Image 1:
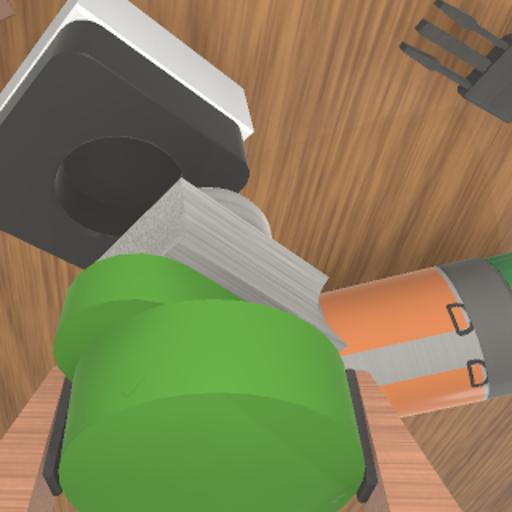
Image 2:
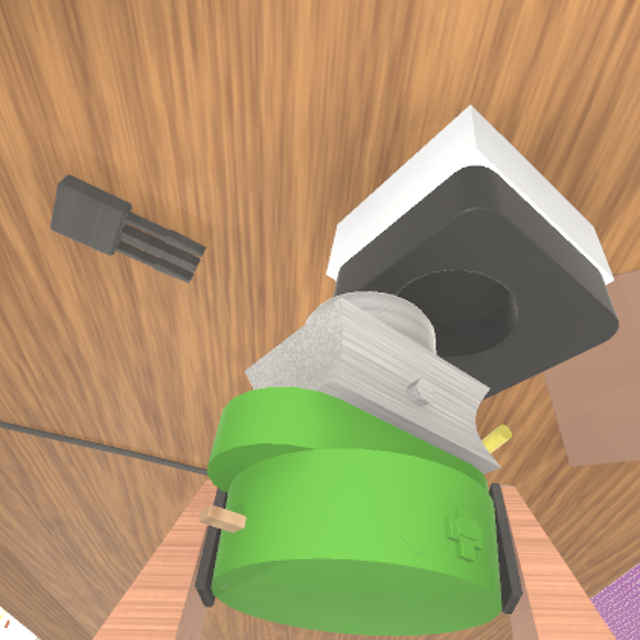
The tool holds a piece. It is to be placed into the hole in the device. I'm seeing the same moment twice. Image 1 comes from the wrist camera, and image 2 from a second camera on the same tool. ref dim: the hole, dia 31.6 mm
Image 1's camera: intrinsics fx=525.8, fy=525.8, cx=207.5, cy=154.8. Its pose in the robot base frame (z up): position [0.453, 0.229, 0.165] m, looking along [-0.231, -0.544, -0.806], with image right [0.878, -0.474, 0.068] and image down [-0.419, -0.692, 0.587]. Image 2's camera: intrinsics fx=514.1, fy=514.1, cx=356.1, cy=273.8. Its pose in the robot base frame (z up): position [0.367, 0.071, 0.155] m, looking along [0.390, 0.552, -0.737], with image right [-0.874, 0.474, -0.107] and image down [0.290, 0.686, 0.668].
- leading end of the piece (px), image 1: (206, 236)
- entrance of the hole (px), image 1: (120, 192)
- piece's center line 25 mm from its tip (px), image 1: (208, 322)
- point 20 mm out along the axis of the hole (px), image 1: (114, 252)
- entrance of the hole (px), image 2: (453, 319)
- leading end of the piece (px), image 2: (369, 333)
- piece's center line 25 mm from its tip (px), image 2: (363, 432)
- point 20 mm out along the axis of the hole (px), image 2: (456, 385)
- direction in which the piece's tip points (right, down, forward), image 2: [0.06, -0.71, 0.70]
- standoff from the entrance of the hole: 11.3 mm
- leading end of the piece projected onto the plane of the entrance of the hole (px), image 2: (373, 299)
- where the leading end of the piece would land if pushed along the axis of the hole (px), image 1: (203, 204)
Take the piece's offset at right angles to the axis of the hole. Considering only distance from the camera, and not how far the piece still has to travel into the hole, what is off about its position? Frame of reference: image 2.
It is too close to the camera
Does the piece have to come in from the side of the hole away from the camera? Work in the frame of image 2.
No
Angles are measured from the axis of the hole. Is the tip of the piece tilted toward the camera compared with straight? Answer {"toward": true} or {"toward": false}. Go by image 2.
{"toward": true}
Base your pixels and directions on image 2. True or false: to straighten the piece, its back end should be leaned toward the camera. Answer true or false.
true
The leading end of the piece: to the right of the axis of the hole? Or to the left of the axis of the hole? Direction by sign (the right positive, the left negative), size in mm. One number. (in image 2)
-20.1
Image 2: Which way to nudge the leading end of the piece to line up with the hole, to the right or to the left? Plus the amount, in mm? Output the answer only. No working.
20.1 mm right
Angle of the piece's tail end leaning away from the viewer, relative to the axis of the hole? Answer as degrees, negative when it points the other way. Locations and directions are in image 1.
-3
